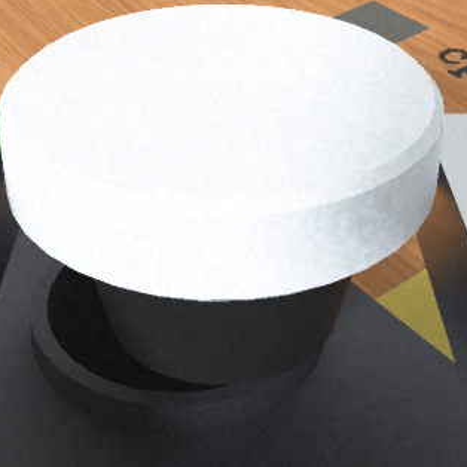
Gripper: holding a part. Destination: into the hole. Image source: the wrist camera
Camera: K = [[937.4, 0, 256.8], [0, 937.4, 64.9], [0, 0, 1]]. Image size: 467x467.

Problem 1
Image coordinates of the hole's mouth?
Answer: (180, 296)

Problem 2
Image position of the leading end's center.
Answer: (223, 300)

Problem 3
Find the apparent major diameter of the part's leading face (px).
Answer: 230 px

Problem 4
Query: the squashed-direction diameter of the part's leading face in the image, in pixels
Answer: 151 px

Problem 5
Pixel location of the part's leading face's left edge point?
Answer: (108, 302)

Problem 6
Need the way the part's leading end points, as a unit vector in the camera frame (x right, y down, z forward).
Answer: [-0.01, 0.90, 0.43]

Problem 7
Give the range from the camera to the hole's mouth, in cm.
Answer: 11.9 cm

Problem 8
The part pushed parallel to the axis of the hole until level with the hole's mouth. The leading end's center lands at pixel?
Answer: (222, 340)

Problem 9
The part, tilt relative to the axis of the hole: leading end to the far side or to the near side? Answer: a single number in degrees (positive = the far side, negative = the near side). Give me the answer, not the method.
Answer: 1

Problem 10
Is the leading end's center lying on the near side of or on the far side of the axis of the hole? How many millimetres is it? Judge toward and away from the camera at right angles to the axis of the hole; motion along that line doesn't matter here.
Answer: Near side, 7.9 mm

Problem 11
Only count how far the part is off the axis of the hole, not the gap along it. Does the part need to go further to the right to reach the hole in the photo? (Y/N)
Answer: N

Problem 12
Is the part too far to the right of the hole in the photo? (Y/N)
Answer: Y

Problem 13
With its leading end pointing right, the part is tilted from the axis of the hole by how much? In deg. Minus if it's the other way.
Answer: 2

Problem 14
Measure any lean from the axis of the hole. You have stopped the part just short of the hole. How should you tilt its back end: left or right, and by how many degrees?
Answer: Right, 2°
